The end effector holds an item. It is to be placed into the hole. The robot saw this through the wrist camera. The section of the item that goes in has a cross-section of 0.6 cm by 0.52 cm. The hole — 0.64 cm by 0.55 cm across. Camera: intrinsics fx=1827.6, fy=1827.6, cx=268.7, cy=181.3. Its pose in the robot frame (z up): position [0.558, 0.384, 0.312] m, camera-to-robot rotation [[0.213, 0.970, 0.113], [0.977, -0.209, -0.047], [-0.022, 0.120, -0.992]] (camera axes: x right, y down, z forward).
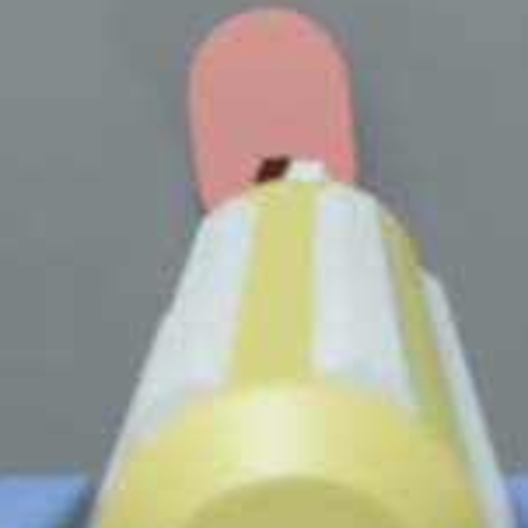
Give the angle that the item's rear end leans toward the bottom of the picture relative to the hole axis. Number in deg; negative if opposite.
2.3
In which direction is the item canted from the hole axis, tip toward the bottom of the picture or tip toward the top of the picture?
Up
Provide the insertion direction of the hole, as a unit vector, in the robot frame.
[0.00, 0.00, -1.00]
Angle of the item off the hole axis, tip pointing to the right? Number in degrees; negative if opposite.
0.2
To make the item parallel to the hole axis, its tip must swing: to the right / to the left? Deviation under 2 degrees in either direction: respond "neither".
neither
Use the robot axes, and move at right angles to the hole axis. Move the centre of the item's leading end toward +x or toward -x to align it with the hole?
+x
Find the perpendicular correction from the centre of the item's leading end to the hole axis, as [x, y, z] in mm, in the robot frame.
[3.5, -4.7, 0.0]
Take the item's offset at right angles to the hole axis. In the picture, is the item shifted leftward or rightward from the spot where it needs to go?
It's shifted rightward.
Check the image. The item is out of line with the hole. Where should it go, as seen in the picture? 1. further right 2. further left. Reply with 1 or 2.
2
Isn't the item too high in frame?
Yes
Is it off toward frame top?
Yes
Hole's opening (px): (277, 178)
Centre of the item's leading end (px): (307, 187)
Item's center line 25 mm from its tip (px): (306, 233)
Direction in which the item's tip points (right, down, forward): [0.03, -0.16, 0.99]
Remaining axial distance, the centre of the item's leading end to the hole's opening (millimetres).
Hard to tell when looking along the axis: roughly 33 to 57 mm. A look from the side would help.
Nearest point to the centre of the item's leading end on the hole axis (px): (270, 230)
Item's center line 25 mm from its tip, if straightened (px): (307, 222)
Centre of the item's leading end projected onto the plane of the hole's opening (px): (307, 143)
